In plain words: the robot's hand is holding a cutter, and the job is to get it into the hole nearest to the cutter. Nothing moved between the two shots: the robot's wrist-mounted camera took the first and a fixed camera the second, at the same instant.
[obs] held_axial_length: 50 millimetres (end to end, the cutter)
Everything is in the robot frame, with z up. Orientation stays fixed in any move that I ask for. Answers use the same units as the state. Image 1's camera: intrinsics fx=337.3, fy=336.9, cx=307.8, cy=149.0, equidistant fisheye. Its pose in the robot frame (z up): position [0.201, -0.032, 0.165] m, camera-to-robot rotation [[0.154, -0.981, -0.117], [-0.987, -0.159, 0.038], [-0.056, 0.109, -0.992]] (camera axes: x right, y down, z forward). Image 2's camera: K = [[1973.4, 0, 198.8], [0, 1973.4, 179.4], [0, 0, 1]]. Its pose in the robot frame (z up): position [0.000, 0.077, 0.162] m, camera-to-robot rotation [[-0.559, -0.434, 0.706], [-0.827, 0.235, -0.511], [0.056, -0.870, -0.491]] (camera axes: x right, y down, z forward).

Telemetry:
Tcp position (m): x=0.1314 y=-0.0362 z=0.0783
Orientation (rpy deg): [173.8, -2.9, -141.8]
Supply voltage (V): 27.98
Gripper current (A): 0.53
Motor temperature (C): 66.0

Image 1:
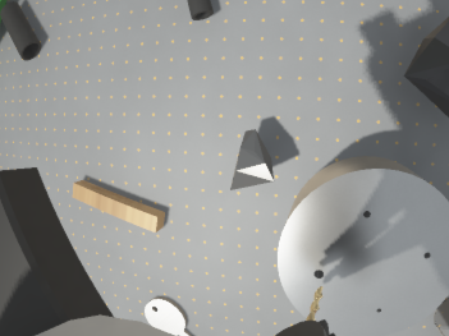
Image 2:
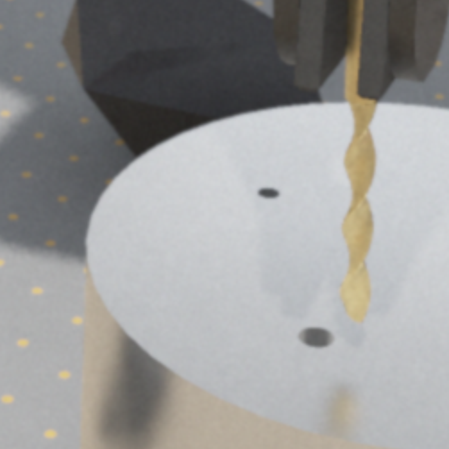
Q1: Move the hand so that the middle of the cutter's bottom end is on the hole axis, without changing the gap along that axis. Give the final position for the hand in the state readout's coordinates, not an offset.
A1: x=0.1355 y=-0.0347 z=0.0783
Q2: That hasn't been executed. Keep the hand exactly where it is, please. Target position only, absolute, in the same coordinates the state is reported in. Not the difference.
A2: x=0.1314 y=-0.0362 z=0.0783
